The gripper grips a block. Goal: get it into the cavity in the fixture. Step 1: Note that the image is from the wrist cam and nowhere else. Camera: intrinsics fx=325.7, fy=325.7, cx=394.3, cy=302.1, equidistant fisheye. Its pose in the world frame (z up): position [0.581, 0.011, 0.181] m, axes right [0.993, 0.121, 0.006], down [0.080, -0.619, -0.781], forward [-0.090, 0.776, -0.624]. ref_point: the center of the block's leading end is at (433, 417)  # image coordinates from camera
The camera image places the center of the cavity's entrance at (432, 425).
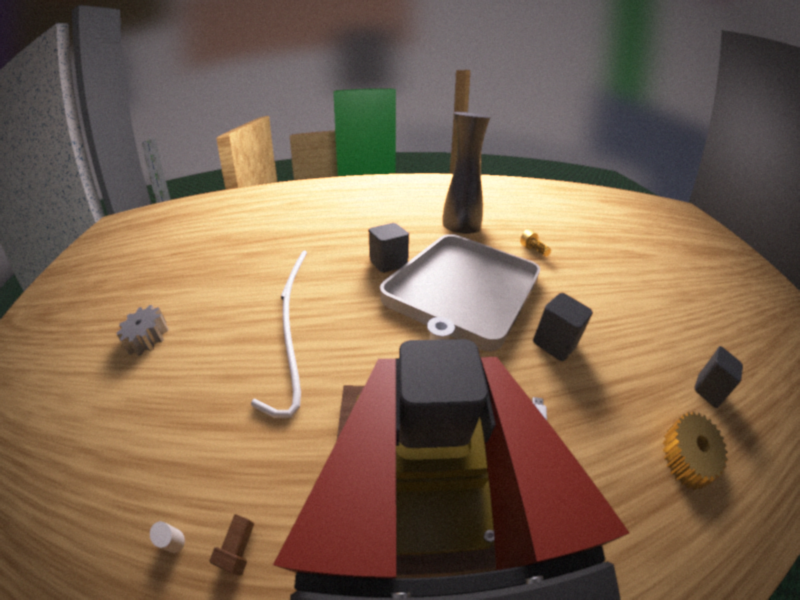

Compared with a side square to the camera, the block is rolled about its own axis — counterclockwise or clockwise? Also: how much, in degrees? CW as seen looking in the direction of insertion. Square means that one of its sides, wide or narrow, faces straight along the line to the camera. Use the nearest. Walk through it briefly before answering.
Across its leading end, its midline runs from (400, 418) to (466, 416)
Square to the camera, that would run from (401, 411) to (466, 422)
So it's rolled about 13° counterclockwise
=> 13° counterclockwise
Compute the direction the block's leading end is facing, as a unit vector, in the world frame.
[0.01, 0.00, -1.00]
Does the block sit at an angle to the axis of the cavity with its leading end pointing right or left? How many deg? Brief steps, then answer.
Leading end at (433, 417)
30 mm back along its center line: (440, 379)
If it were straight, that would be at (440, 379)
The difference has a component of 0.5 px left
At about 2.44 px/mm, that's 0.5 / 2.44 = 0.2 mm
Its top leans asin(0.2 / 30) = 0° that way
=> 0°
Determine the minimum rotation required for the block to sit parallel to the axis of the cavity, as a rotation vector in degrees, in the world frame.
[0, 0, 0]
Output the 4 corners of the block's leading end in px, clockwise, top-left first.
(399, 391), (461, 390), (470, 445), (400, 447)
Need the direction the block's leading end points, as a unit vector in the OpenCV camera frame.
[0.00, 0.78, 0.62]
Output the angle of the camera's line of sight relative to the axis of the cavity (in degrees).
30
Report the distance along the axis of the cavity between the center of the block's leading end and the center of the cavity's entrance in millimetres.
8.0 mm
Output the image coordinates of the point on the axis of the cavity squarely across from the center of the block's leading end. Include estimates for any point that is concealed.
(433, 417)
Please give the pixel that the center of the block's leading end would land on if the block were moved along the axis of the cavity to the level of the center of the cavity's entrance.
(432, 425)
